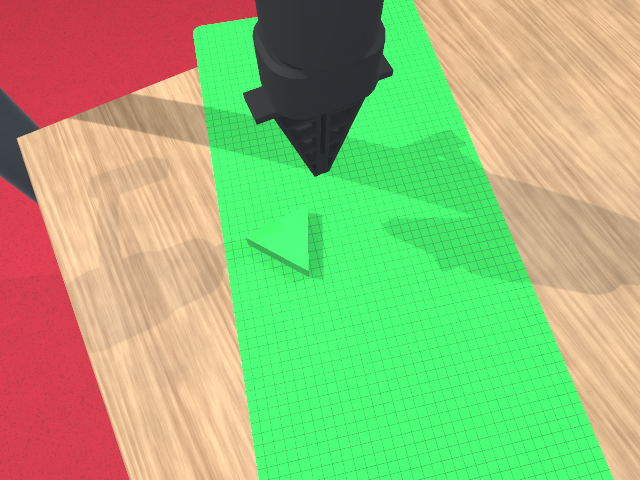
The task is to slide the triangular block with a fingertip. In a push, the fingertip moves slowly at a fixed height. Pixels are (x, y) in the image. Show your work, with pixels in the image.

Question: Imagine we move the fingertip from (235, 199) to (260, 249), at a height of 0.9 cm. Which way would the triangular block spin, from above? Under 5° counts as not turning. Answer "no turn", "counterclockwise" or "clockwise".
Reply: Center of mass: (287, 240)
Looking along the push, its line passes 2.9 cm right of the center of mass.
Pushing on the right turns it counterclockwise.
Answer: counterclockwise
